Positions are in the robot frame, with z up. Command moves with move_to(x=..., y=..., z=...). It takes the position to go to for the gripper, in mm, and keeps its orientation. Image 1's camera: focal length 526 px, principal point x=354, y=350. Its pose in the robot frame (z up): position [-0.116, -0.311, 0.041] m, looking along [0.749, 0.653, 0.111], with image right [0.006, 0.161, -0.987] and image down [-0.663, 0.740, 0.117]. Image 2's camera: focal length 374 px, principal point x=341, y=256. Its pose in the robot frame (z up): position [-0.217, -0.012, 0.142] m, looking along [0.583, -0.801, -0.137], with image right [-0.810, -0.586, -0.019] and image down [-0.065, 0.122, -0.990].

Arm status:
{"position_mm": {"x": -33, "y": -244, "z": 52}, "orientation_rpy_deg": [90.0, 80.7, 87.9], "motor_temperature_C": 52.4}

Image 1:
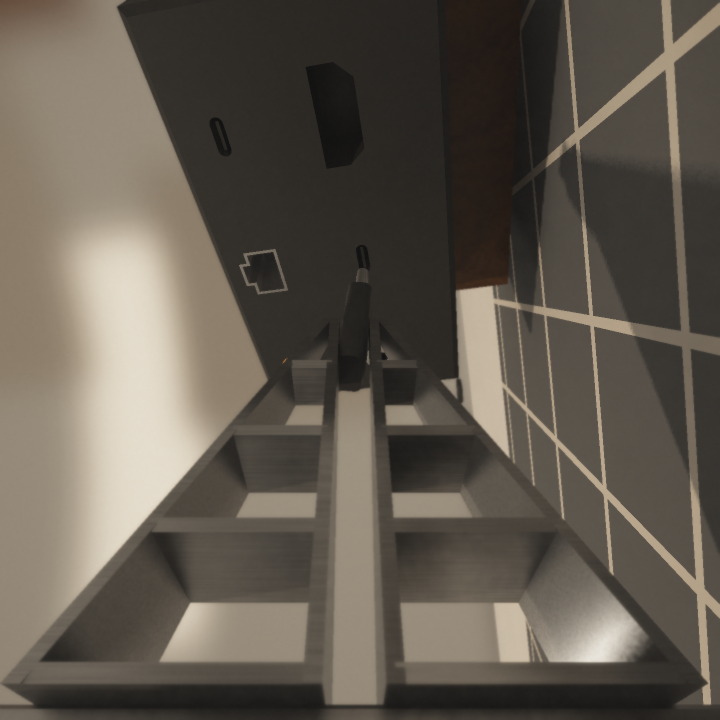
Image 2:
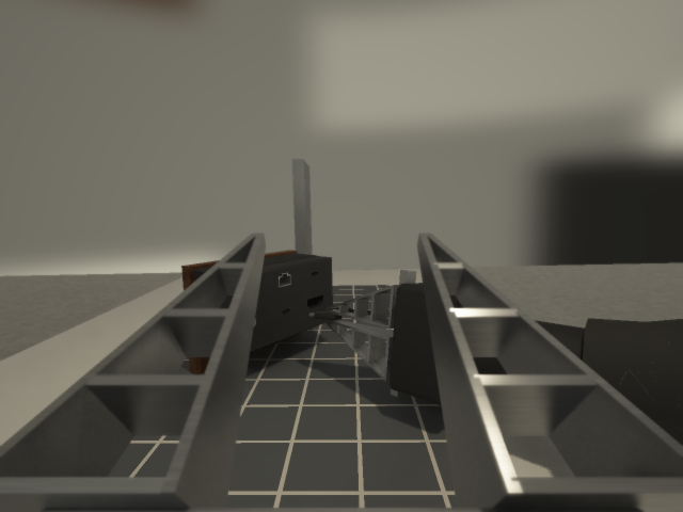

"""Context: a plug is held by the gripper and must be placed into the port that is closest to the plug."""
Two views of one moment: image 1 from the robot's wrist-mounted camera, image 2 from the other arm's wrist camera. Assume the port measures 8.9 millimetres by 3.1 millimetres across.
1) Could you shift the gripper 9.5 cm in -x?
move_to(x=-128, y=-244, z=52)
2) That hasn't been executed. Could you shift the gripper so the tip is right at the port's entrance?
move_to(x=-10, y=-236, z=53)
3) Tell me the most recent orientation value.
[90.0, 80.7, 87.9]
